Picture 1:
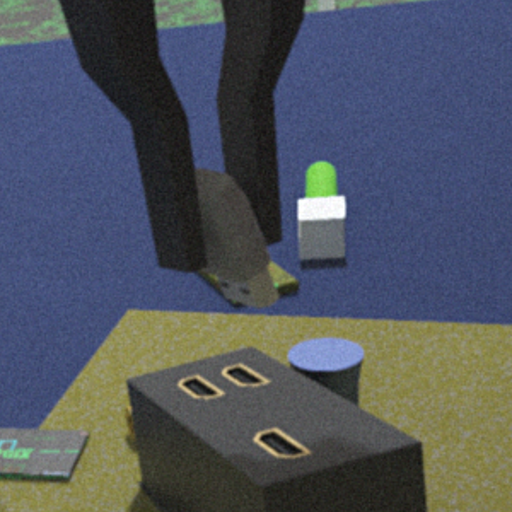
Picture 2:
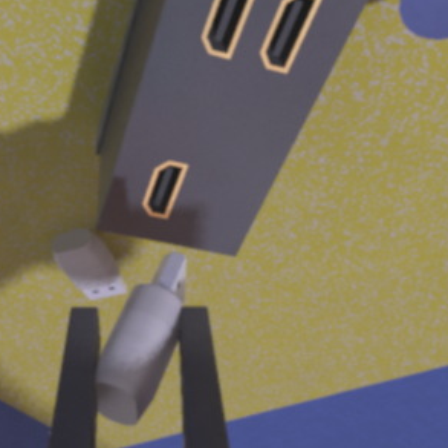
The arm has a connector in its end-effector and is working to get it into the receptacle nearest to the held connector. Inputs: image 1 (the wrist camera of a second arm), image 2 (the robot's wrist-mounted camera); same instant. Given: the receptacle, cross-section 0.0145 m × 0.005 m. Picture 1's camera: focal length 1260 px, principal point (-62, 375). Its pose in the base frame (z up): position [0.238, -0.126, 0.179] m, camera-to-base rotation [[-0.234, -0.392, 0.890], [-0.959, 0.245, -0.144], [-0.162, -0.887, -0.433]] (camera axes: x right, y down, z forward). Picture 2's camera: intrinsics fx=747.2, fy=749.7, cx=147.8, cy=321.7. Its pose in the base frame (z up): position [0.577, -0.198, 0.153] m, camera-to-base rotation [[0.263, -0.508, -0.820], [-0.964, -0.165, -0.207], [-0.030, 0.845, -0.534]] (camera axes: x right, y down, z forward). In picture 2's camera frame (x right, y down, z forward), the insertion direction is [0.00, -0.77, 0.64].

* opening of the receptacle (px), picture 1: (279, 444)
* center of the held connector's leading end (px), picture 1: (249, 297)
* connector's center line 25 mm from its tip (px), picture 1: (209, 202)
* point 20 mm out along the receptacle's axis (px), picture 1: (268, 356)
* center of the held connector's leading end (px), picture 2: (174, 274)
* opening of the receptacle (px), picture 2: (163, 189)
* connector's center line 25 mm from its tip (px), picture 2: (125, 381)
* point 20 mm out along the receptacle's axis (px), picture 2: (164, 253)
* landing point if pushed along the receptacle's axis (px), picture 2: (170, 168)
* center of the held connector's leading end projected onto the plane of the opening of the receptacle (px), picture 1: (265, 435)
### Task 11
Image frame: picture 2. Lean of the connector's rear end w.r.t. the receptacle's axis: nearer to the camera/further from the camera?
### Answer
further
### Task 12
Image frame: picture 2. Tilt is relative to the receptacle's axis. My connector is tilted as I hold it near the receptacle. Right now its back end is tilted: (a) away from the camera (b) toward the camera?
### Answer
a
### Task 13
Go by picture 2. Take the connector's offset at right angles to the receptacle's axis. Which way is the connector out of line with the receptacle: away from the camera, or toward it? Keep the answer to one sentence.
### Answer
It is out of line toward the camera.
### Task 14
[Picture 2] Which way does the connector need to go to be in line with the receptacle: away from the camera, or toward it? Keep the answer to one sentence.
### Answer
It needs to go away from the camera.
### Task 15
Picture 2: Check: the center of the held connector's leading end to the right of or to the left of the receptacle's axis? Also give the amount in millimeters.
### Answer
right, 1.9 mm
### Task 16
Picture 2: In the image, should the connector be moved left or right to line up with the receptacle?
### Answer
Left
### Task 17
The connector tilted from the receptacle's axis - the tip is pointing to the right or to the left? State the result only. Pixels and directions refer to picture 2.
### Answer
right
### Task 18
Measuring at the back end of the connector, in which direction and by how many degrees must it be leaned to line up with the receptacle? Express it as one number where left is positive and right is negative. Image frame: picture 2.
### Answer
-22°
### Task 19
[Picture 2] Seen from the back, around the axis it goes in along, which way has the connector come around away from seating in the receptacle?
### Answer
Counterclockwise
